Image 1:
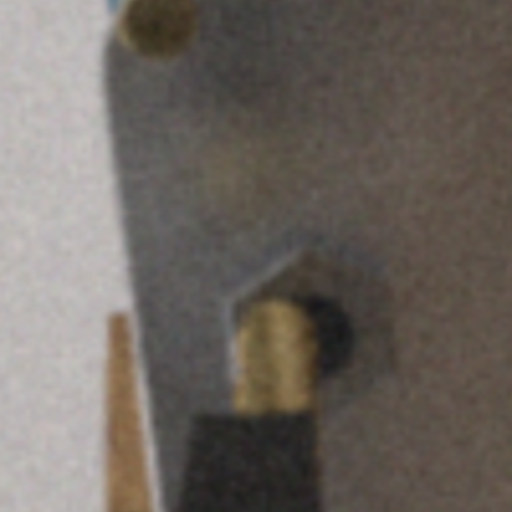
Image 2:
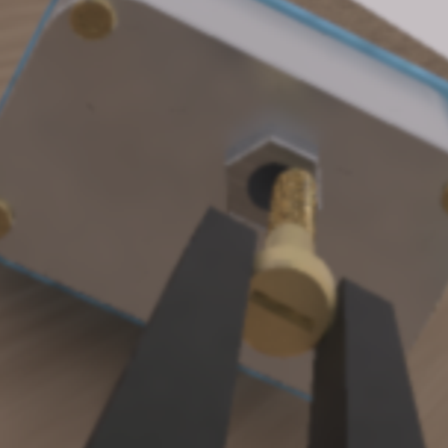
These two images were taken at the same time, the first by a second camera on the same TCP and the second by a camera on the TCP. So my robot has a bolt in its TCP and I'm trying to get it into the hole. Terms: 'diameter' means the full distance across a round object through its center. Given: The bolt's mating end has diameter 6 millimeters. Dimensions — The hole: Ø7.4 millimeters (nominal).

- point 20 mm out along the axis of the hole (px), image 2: (272, 247)
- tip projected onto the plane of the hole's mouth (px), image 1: (275, 316)
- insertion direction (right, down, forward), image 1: [0.01, -0.15, 0.99]
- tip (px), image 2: (295, 189)
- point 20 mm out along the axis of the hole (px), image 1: (326, 453)
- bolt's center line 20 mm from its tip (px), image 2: (290, 240)
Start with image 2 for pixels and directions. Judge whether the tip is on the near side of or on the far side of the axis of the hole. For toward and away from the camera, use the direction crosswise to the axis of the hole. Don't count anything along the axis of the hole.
near side
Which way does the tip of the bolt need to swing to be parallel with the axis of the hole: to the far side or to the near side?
near side
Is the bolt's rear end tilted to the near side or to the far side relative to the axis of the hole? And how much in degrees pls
near side, 4°
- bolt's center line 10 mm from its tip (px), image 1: (277, 400)
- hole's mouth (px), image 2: (273, 187)
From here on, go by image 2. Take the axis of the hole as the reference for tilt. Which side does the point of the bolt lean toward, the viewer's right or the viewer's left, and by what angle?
The viewer's right, 3°
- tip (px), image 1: (277, 336)
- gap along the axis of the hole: 4.1 mm
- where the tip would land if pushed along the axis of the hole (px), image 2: (295, 178)
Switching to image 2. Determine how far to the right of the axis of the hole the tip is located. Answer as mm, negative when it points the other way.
3.1
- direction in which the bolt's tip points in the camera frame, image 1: [0.04, -0.23, 0.97]
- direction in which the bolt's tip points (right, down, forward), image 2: [-0.02, -0.18, 0.98]
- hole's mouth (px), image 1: (311, 338)
